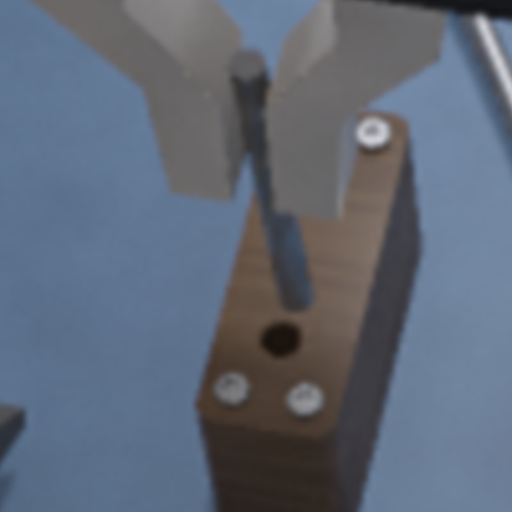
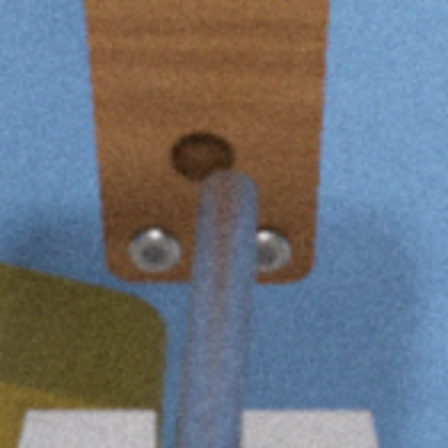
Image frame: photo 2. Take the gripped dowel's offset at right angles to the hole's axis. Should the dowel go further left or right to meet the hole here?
left
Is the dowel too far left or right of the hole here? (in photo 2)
right
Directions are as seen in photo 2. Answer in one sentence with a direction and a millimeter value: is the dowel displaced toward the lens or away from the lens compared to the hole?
It is displaced 2.5 mm toward the lens.
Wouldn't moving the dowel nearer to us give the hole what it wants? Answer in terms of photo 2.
No
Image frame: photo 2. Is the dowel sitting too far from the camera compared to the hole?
No
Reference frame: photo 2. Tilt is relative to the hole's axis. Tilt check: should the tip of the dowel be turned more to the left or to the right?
left
